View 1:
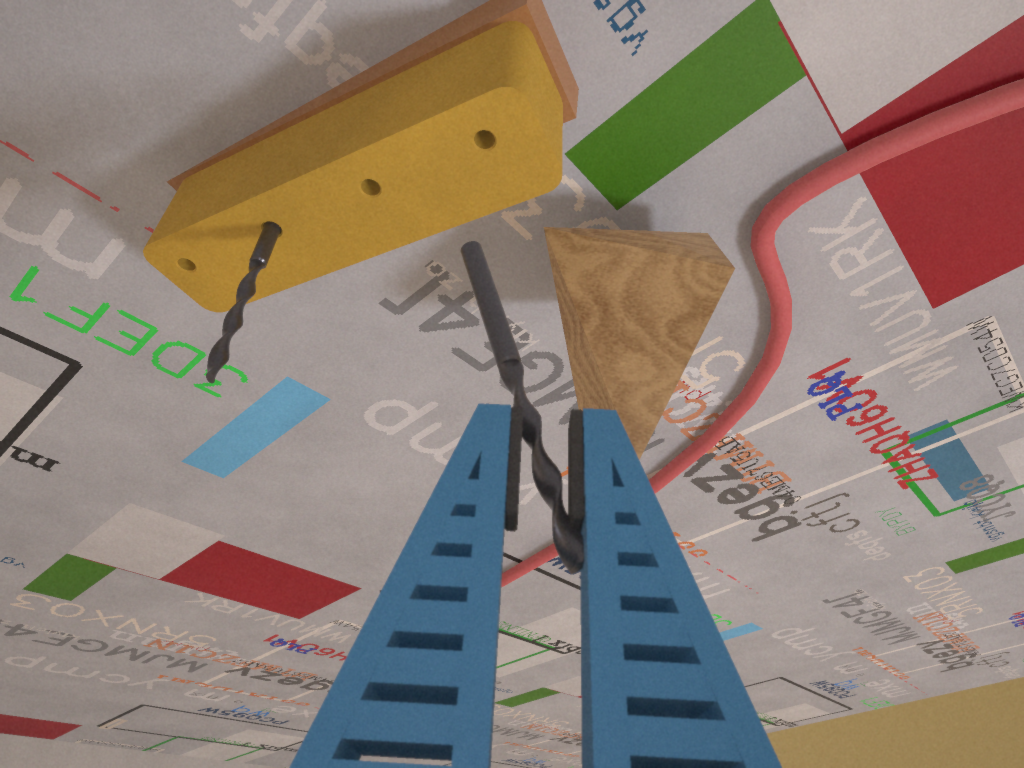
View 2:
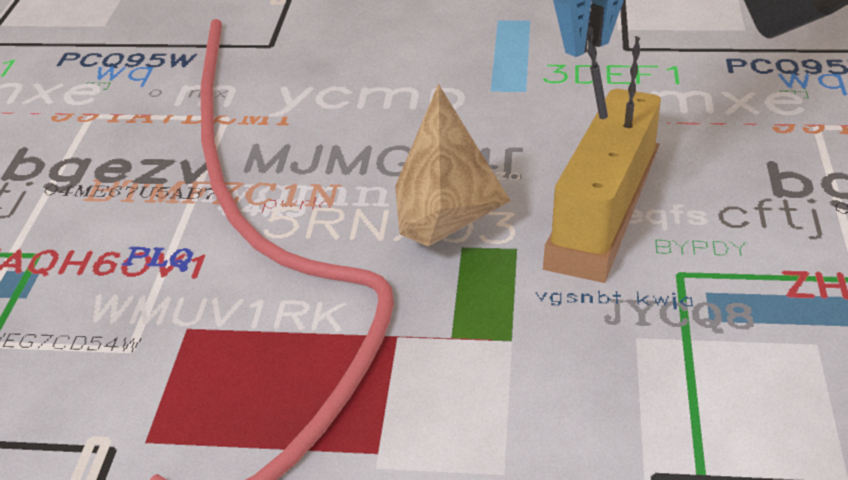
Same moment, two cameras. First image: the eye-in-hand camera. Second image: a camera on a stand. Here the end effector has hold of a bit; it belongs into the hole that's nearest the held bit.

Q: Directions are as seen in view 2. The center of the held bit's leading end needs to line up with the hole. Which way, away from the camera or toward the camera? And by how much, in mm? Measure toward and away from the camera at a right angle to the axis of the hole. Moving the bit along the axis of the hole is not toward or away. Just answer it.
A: 0.0 mm

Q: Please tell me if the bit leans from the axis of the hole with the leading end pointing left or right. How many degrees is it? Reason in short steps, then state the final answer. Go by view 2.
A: Leading end at (603, 117)
30 mm back along its center line: (592, 54)
If it were straight, that would be at (610, 44)
The difference has a component of 16.7 px left
At about 2.75 px/mm, that's 16.7 / 2.75 = 6.1 mm
Its rear end leans asin(6.1 / 30) = 12° that way, so its leading end points right
Answer: Right, 12 degrees

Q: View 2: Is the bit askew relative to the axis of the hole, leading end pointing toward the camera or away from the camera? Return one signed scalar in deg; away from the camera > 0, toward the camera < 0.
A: 14
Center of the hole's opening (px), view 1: (484, 140)
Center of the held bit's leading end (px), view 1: (470, 248)
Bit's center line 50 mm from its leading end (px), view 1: (564, 527)
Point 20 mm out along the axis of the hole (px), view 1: (475, 207)
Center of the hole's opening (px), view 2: (597, 184)
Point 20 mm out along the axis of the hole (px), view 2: (601, 140)
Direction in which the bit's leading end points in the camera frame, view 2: [0.25, 0.68, 0.69]
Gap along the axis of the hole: 30.3 mm
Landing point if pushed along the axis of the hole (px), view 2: (597, 184)
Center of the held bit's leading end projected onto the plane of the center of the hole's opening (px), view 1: (484, 141)

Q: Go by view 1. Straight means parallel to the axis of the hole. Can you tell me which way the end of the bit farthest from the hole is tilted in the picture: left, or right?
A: Right
